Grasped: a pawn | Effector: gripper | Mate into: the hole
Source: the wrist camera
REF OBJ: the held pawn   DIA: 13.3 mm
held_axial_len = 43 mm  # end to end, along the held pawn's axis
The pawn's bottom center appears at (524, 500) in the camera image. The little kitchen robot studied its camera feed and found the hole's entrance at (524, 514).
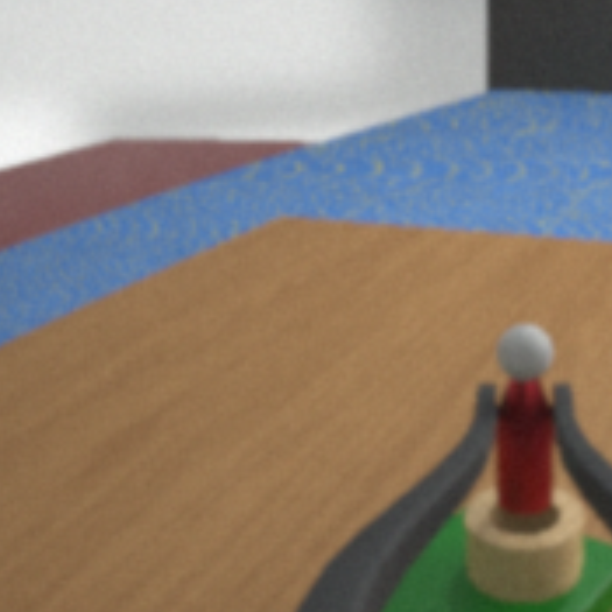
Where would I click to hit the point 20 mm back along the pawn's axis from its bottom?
(524, 425)

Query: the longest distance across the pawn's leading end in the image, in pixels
53

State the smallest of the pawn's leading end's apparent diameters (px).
29

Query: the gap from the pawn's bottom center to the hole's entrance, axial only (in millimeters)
2.6

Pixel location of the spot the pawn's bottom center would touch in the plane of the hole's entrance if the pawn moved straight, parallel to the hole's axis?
(524, 510)

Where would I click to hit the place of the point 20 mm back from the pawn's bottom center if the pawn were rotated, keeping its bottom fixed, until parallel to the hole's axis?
(524, 425)

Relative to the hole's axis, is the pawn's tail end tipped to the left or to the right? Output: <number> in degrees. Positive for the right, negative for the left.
0

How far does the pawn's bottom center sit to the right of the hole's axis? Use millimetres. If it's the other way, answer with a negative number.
0.0

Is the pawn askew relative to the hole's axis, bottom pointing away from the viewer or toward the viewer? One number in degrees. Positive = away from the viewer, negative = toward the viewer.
0
